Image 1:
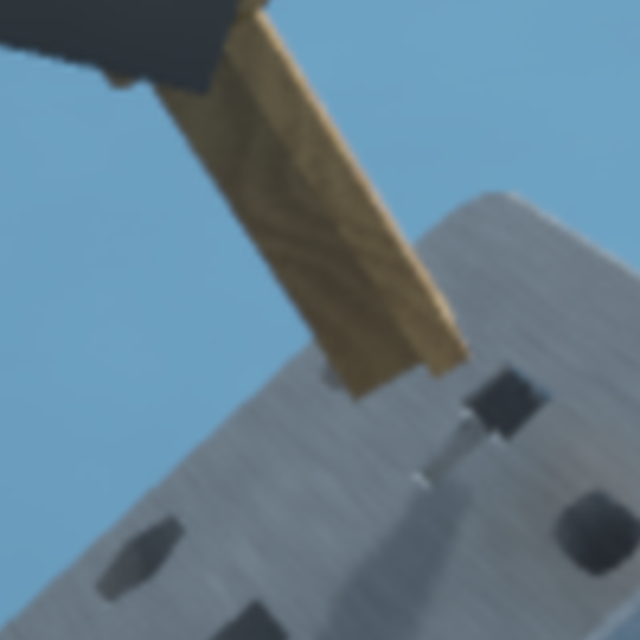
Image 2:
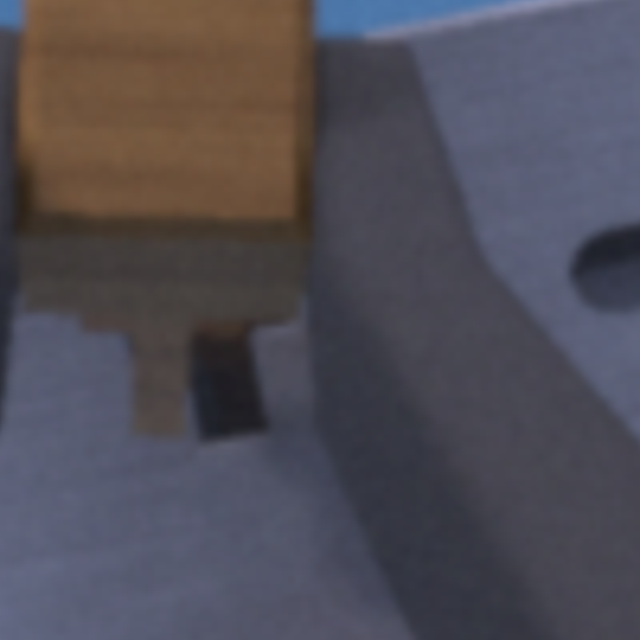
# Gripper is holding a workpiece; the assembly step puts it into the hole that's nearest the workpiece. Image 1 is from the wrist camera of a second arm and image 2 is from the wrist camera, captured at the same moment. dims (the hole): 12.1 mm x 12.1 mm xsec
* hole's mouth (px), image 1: (474,429)
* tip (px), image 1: (405,362)
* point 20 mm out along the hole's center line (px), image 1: (326,264)
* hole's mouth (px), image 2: (217,352)
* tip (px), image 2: (160,358)
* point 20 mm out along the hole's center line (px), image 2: (187,324)
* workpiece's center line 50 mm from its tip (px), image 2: (166,121)
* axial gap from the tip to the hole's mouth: 8 mm
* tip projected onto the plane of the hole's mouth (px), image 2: (173,367)
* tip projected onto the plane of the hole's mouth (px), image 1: (459,423)

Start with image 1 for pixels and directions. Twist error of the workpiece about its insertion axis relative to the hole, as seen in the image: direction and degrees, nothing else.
clockwise 12°

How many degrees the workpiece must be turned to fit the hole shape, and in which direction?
12° counterclockwise

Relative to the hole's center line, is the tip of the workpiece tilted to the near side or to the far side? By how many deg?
far side, 8 deg

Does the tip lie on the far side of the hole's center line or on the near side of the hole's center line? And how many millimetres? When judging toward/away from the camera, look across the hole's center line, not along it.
far side, 3 mm

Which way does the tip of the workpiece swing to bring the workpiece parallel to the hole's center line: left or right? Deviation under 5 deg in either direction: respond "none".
right

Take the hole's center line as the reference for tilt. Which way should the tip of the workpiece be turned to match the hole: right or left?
Right

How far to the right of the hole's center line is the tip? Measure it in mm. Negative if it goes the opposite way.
-1
